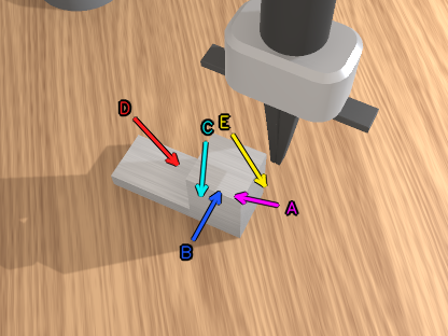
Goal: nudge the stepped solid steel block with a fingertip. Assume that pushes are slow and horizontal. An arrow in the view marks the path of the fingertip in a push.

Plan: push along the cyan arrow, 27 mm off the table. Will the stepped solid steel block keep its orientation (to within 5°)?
Yes
